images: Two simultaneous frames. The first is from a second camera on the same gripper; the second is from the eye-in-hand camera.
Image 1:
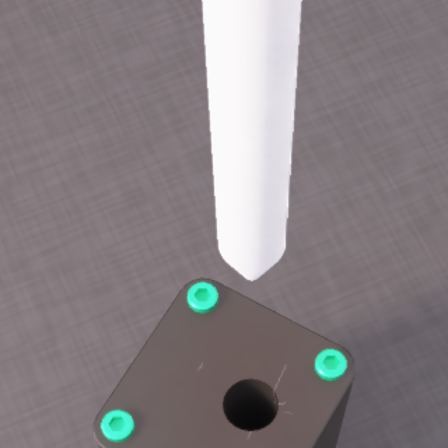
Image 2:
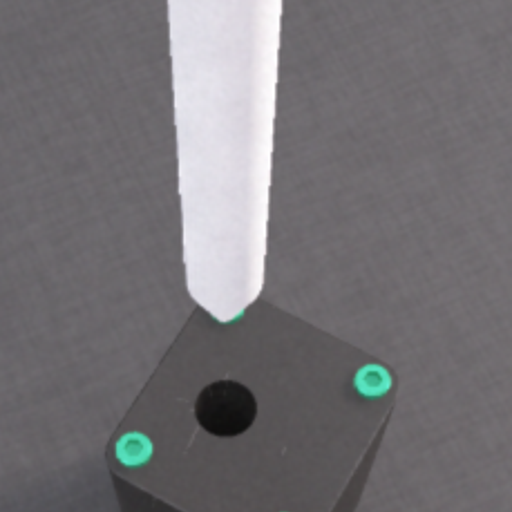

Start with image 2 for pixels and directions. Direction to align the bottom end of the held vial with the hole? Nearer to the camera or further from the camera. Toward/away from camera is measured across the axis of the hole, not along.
further

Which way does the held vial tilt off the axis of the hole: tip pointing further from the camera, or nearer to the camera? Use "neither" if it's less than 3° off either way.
neither

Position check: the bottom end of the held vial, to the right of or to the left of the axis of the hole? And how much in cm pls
0.0 cm
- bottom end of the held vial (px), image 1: x=251, y=273
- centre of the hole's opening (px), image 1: x=250, y=404
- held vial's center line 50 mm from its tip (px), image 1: x=251, y=41
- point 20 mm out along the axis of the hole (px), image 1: x=250, y=364
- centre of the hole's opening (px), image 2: x=225, y=408
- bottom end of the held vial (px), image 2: x=224, y=313
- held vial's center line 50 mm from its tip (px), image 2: x=224, y=52
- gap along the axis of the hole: 4.4 cm
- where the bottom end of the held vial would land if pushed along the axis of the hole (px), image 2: x=224, y=434
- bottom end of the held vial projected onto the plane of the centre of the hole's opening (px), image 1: x=251, y=381
